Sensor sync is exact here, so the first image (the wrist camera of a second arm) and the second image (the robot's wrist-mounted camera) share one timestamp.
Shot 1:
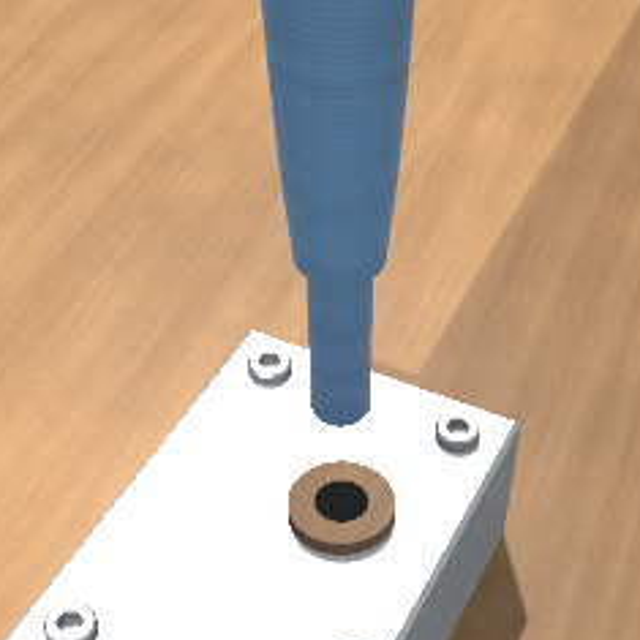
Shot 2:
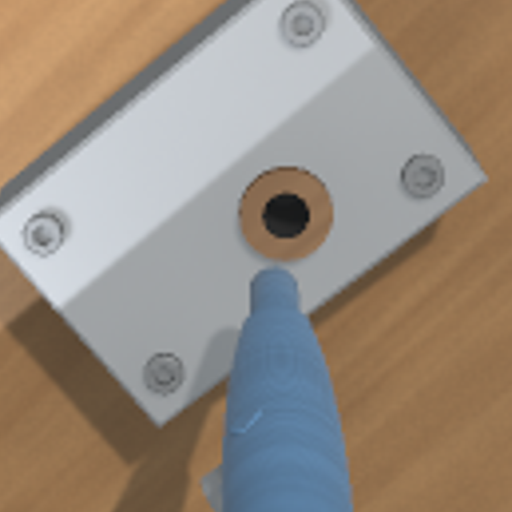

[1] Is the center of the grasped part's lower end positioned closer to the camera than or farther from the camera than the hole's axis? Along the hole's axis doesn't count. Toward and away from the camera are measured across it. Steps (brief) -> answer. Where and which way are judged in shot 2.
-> Shot 2: leading end at (273, 289), hole at (286, 216)
Shot 1: leading end at (340, 406), hole at (341, 501)
Let g be the gap along the axis, d the offset away from shot 2's camera, and s the offset to the right in shot 2
s ≈ -2.0 mm
In shot 2 it looks 7.8 mm out along the axis: 0.25 g + 0.97 d + 0.02 s = 7.8
In shot 1 it looks 8.3 mm out along the axis: 0.65 g - 0.66 d + 0.38 s = 8.3
Solving: g = 17.6 mm, d = 3.6 mm
Answer: Farther

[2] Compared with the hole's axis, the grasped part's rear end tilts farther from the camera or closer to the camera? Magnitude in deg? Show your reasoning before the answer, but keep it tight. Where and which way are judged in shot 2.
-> If it were straight, the grasped part would be seen about 17° from end-on
It's seen about 17° from end-on
Its rear end leans 17 - 17 = 0°
Answer: 0 deg

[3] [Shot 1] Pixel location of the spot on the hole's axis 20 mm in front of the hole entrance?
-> (340, 354)

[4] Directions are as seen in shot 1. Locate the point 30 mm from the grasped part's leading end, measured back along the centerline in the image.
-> (338, 96)

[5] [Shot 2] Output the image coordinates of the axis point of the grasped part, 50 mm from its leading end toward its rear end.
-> (284, 466)

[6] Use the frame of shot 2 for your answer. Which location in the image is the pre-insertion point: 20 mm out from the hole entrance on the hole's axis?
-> (290, 263)

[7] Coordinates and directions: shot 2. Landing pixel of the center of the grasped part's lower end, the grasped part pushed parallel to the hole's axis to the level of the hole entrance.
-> (271, 245)

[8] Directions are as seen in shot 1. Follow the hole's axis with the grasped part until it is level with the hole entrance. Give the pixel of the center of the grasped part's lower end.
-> (341, 532)
